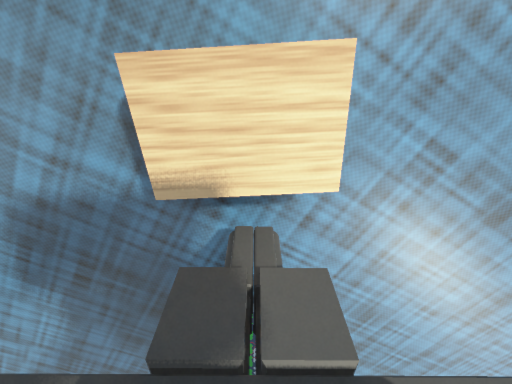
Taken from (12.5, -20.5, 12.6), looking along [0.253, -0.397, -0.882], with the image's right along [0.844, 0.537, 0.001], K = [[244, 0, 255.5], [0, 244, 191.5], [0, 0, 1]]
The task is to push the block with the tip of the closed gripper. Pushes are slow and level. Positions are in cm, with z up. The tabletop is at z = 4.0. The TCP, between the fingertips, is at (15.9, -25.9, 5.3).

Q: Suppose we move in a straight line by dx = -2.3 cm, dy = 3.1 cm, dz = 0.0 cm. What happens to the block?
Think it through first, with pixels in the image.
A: The push goes from (253, 249) to (243, 153).
In the image, it goes mostly up.
The center of mass is at (242, 122).
The push's line passes through the center of mass.
Pushing up, through the center of mass, slides it with almost no turn.
Answer: It slides along with almost no turn.
